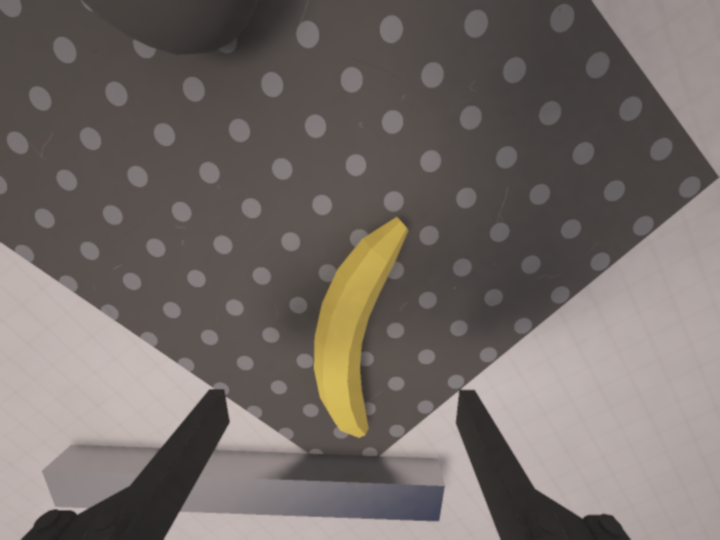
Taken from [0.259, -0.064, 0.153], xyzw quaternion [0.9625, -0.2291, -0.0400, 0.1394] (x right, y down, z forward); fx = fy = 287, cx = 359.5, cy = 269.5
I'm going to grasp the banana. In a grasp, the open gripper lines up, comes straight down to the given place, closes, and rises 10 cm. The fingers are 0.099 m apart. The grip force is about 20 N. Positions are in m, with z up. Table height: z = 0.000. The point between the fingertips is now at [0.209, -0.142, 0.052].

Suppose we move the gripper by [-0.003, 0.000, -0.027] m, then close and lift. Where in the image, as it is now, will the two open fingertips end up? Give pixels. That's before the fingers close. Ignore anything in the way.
[246, 370] and [436, 371]

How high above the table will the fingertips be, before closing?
0.025 m

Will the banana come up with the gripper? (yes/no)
no

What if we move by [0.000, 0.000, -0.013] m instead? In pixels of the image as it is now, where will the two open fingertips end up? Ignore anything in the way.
[239, 386] and [448, 386]
